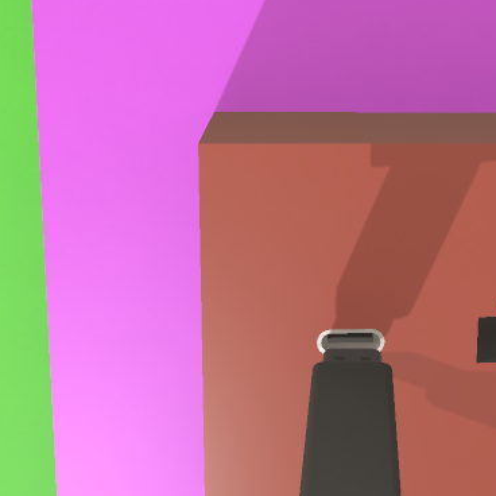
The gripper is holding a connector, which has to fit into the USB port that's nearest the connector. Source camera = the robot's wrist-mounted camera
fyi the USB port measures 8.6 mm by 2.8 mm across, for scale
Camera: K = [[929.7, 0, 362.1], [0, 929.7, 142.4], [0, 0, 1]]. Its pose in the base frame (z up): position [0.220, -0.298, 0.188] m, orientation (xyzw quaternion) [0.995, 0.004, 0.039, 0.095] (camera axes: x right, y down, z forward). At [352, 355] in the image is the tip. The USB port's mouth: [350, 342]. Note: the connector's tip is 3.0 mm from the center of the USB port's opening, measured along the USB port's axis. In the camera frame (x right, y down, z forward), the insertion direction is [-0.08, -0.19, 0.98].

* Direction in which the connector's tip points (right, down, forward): [0.00, -0.24, 0.97]
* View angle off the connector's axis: 27°

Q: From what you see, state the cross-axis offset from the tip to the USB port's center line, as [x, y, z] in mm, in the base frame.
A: [-0.1, 0.7, 0.0]
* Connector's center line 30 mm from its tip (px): [350, 482]

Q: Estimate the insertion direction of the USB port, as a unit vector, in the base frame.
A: [0.00, 0.00, -1.00]
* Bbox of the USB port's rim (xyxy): [321, 332, 380, 351]
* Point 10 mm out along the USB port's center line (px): [355, 372]

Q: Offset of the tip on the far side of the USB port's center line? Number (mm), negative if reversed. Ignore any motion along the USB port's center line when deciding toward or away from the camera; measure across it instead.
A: 0.7

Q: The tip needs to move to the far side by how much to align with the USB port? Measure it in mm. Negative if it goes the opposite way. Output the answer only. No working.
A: -0.7

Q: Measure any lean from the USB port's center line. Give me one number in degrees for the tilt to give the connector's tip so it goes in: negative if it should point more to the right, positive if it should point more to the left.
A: +5°

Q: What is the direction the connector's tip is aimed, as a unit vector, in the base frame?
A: [0.07, 0.05, -1.00]

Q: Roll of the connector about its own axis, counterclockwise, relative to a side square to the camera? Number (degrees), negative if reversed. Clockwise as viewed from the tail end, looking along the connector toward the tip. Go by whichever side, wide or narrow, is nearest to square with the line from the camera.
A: 0

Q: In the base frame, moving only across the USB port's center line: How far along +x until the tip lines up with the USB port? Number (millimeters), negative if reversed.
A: -0.1

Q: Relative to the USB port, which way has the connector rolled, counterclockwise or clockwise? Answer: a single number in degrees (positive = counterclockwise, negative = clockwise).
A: 0

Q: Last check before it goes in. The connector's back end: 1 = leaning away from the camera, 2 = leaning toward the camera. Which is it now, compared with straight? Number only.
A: 1
